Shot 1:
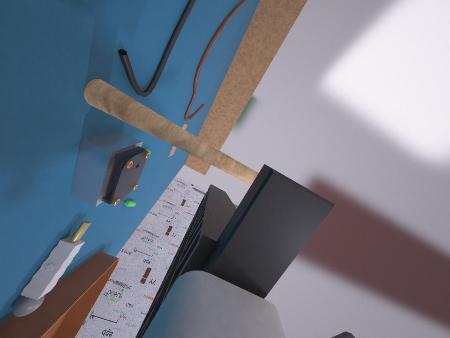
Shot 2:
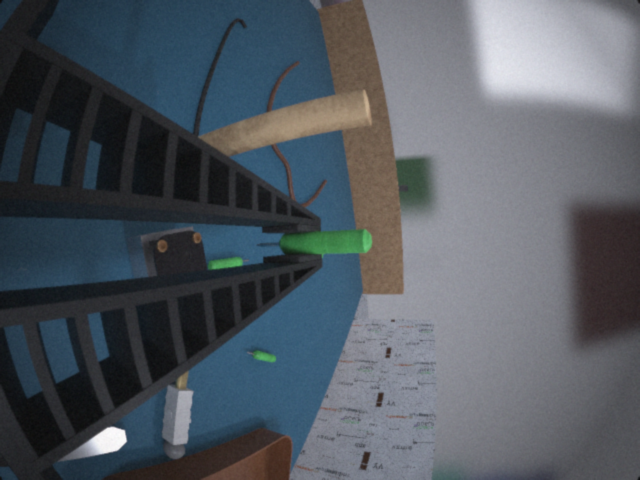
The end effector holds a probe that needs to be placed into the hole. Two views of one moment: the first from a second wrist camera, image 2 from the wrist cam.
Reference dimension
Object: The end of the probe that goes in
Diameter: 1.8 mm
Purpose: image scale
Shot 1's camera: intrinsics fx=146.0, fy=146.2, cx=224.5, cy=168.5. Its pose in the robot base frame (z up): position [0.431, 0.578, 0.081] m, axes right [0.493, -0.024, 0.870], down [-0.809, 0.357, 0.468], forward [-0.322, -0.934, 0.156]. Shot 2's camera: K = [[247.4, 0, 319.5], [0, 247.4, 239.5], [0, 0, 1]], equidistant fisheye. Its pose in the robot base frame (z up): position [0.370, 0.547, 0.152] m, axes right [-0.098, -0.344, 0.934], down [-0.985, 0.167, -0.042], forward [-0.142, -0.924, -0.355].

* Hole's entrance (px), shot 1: (137, 165)
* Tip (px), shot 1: (192, 187)
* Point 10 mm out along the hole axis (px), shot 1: (148, 170)
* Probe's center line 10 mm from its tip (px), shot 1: (201, 192)
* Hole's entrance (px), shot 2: (187, 255)
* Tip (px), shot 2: (256, 245)
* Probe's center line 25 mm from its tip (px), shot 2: (303, 243)
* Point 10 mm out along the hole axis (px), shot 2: (198, 255)
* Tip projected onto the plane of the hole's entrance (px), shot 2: (186, 247)
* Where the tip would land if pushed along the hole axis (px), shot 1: (139, 161)
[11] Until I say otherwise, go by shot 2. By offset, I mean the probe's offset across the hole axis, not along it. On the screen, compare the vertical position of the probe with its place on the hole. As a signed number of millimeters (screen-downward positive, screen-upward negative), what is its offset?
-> -4.8 mm
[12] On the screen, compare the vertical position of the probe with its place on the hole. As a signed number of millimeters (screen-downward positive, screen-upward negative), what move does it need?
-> +4.8 mm
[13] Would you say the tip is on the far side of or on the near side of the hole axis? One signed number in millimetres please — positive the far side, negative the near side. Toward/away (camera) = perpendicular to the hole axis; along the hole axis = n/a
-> -1.3
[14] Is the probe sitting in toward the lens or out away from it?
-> in
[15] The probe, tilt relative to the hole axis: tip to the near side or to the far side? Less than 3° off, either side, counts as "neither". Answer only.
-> neither
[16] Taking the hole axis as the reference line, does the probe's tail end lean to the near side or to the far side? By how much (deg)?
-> 1° to the near side
